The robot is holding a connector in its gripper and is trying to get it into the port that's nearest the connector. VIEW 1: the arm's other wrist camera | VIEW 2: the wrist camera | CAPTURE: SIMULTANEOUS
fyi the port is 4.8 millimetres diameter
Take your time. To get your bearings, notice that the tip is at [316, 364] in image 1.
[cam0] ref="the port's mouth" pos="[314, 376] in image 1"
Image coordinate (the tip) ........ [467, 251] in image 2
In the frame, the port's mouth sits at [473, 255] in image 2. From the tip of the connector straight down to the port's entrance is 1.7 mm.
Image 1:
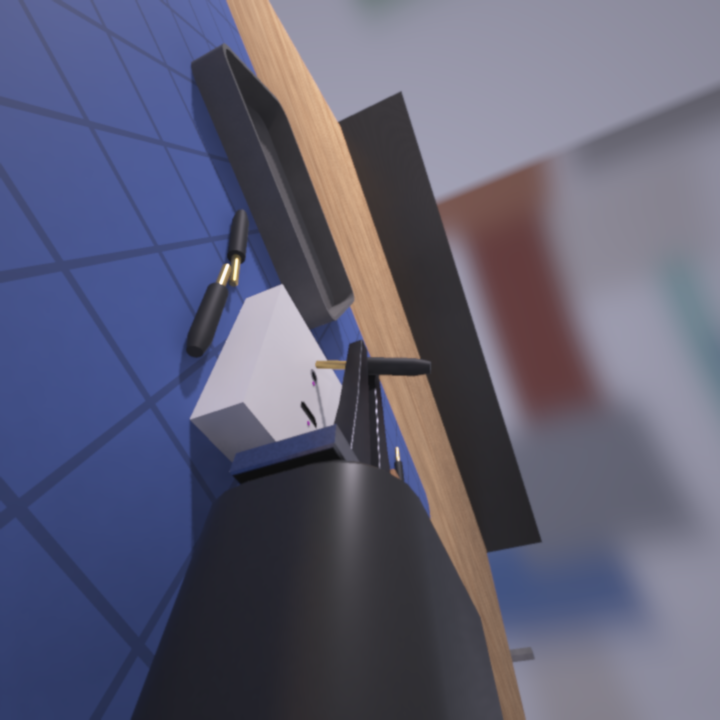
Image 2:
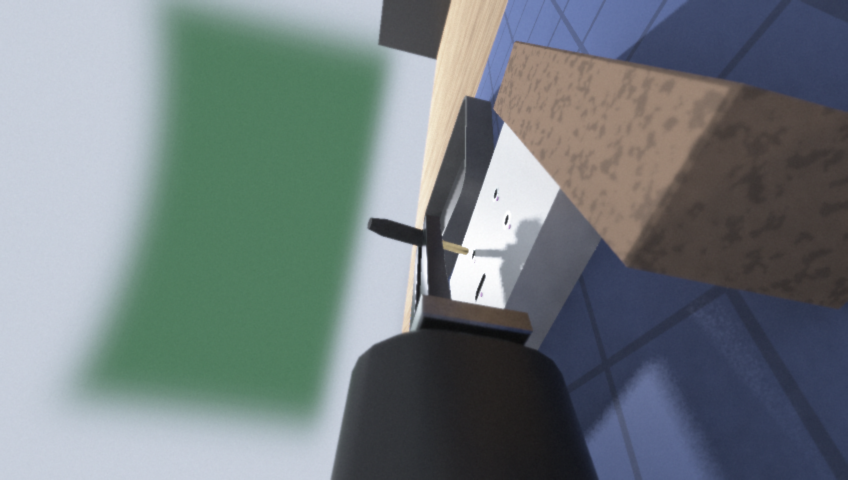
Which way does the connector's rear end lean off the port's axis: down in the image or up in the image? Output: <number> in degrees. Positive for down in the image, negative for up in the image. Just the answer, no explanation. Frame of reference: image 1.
+19
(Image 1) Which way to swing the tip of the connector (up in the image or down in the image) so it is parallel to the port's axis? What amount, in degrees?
down, 19°
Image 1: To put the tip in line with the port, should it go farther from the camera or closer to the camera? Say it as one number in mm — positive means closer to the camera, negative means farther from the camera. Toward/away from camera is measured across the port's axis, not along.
+3.2
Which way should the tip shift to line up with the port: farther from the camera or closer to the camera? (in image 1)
closer
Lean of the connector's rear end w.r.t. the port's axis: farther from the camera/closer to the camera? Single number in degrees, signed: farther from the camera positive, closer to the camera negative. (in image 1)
-3
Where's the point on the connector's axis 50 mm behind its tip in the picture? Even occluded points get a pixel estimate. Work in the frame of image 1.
[424, 367]
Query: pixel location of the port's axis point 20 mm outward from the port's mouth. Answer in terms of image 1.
[354, 363]
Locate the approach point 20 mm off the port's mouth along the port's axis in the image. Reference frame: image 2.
[433, 247]
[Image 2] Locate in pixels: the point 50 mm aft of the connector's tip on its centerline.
[375, 224]
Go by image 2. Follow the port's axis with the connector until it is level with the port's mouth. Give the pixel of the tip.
[470, 252]
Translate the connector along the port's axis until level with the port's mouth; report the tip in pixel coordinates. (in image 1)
[312, 365]
